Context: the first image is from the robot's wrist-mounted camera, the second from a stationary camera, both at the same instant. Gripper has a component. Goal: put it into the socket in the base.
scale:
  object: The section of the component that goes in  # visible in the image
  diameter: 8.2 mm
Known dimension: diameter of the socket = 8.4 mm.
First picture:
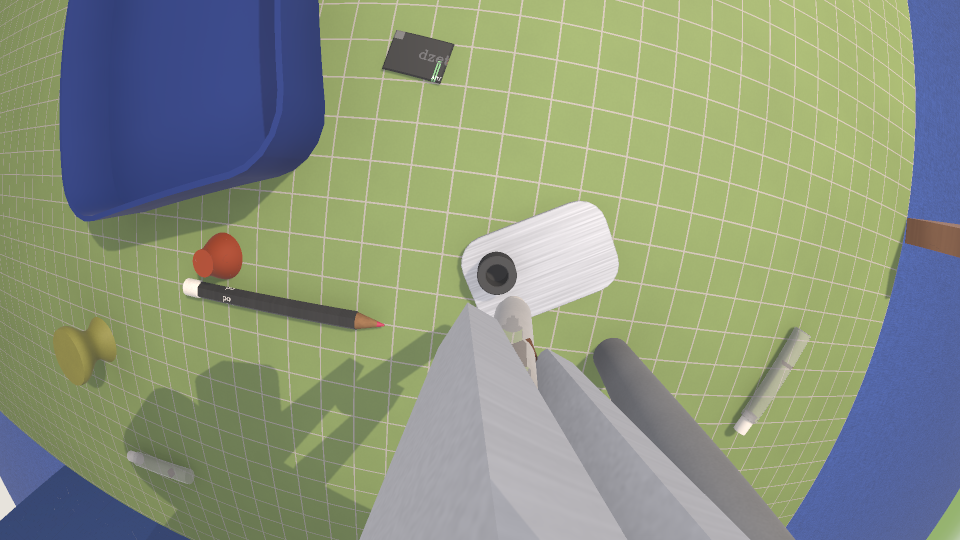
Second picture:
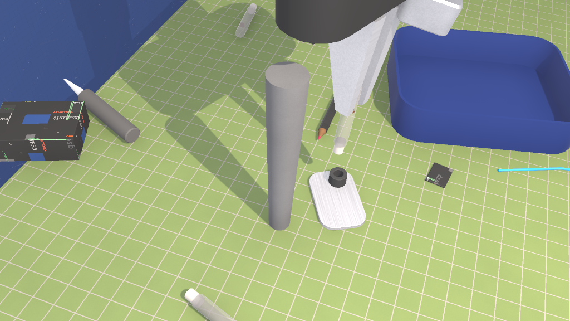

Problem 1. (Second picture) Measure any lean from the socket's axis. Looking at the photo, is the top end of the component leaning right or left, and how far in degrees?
Right, 5°
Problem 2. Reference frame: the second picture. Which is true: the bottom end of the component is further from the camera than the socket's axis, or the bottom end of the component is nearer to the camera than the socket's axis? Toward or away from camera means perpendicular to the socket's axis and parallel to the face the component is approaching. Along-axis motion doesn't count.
Nearer
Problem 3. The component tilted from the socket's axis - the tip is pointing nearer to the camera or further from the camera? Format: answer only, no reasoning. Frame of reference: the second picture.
Nearer
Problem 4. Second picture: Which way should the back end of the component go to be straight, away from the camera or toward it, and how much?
Toward the camera, 4 degrees.
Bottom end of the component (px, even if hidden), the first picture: (513, 308)
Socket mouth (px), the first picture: (497, 276)
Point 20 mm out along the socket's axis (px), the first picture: (498, 290)
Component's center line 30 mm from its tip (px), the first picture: (511, 338)
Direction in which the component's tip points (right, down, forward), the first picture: [0.10, -0.14, 0.99]
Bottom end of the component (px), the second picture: (337, 151)
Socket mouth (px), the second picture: (338, 173)
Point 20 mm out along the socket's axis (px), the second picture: (341, 156)
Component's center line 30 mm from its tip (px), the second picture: (345, 121)
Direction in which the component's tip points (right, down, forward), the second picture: [-0.14, 0.74, 0.66]
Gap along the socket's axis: 2.9 cm
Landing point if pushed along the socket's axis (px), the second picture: (334, 176)
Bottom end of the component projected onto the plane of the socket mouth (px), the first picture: (509, 284)
